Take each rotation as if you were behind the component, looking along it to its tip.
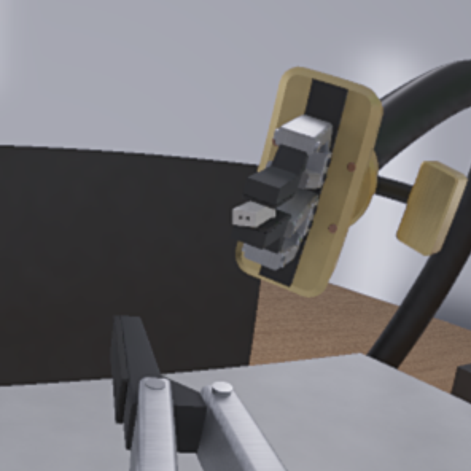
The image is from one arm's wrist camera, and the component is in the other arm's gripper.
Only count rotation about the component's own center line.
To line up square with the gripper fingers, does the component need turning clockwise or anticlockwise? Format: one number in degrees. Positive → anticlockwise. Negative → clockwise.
12.8
